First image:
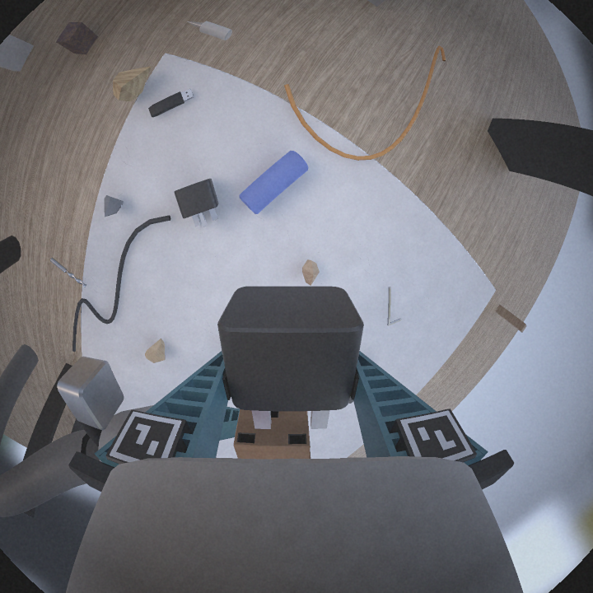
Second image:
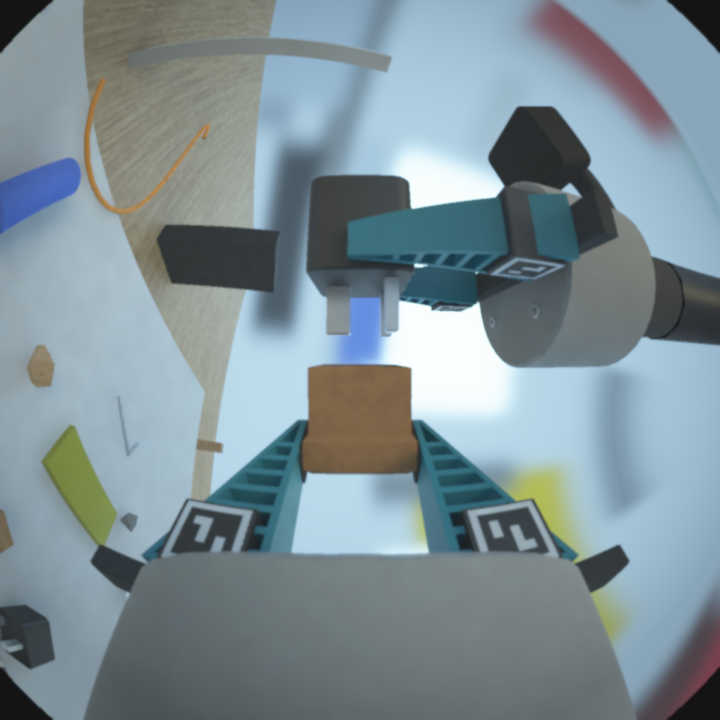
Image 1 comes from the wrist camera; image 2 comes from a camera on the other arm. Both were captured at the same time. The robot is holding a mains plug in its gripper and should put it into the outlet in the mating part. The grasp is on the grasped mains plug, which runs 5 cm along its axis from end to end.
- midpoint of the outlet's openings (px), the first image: (272, 422)
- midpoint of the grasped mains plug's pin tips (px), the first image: (290, 408)
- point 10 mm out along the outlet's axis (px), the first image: (271, 408)
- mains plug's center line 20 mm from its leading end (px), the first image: (290, 374)
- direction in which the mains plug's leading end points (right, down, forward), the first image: [-0.01, 0.92, 0.39]
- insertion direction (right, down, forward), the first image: [-0.01, 0.92, 0.39]
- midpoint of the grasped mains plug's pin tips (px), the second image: (360, 335)
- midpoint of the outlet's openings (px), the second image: (360, 365)
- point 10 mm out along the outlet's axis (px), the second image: (360, 333)
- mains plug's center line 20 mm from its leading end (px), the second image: (360, 278)
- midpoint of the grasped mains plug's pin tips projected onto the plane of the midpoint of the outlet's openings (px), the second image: (360, 364)
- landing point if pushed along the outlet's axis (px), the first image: (290, 422)
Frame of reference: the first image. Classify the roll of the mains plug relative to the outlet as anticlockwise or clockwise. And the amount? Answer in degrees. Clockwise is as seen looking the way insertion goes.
0°
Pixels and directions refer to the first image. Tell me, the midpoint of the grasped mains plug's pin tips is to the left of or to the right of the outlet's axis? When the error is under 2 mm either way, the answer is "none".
right
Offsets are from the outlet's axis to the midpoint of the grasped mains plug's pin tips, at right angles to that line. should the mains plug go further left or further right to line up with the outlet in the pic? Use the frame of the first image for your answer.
further left
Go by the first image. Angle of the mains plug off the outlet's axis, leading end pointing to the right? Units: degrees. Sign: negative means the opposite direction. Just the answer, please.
0
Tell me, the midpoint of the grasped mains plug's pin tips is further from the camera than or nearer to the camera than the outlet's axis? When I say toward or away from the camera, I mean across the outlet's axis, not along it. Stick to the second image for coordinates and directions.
further
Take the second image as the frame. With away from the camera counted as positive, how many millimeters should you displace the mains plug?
-8.3 mm
